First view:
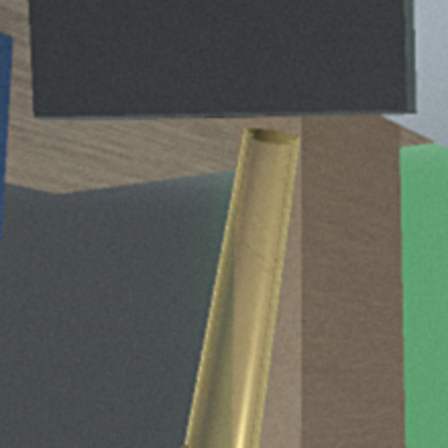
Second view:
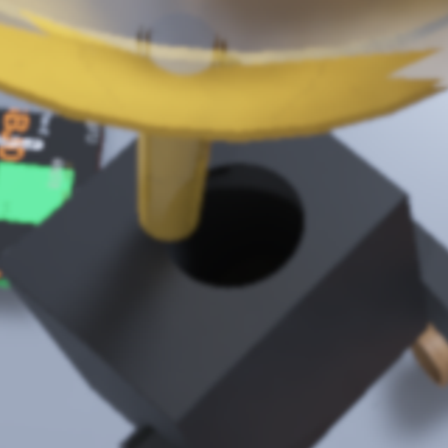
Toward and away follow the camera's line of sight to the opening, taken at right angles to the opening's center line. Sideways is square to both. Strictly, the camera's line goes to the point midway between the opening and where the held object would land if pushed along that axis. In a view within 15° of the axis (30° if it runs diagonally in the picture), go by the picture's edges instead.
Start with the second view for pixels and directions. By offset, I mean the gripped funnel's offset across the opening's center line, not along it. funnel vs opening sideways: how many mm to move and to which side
6.7 mm, right
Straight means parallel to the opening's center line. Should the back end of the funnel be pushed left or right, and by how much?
Left, 12.7°
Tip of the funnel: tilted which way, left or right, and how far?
12.7° to the left
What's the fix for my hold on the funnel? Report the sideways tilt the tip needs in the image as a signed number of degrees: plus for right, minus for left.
12.7°
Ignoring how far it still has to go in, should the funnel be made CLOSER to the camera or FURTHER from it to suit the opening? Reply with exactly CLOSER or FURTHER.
CLOSER
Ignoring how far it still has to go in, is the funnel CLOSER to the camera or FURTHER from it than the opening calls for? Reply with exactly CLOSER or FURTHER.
FURTHER
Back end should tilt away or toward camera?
away
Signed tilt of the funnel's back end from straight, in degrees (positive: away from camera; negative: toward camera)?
-6.9°
